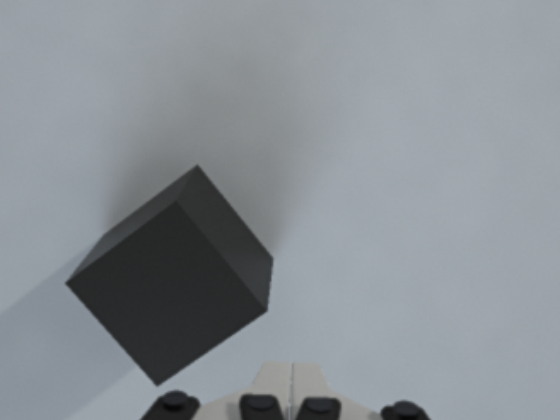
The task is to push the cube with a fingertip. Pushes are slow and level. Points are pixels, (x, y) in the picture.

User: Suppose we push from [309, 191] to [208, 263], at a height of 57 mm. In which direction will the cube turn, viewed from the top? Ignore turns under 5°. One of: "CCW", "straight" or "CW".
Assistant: straight
